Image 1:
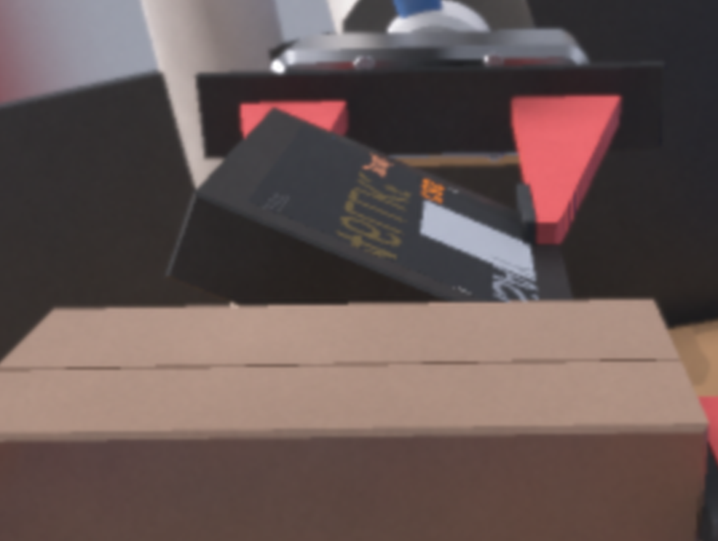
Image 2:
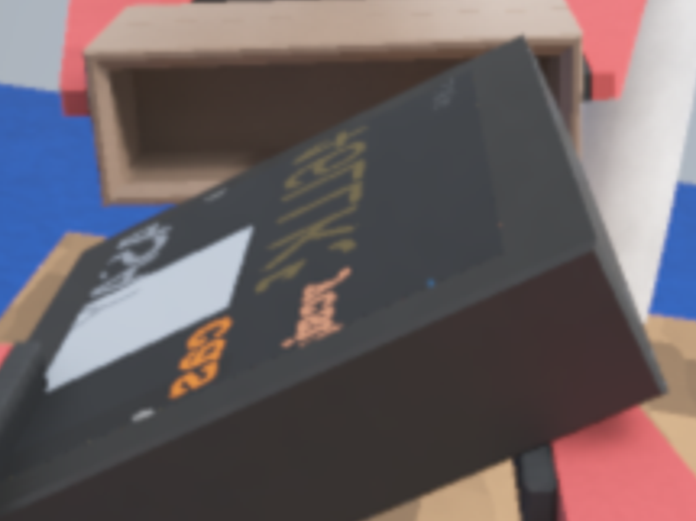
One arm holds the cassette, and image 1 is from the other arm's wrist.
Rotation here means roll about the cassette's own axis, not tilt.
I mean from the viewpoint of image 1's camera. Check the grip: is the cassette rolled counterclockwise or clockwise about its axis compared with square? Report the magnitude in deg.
24.7° clockwise
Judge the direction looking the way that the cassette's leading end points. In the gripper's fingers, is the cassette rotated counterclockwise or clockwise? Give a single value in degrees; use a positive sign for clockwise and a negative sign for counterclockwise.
-24.7
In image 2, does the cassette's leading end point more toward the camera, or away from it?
Away
